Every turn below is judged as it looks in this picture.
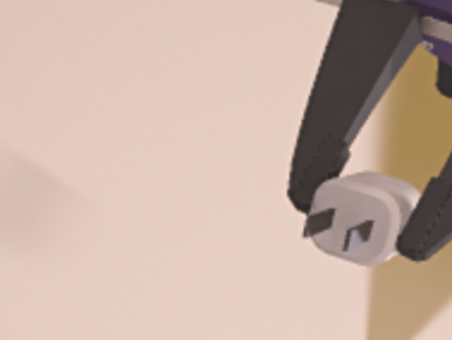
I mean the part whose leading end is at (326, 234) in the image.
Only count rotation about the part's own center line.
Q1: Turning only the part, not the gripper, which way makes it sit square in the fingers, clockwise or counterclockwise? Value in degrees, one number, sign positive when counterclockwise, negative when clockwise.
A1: -5
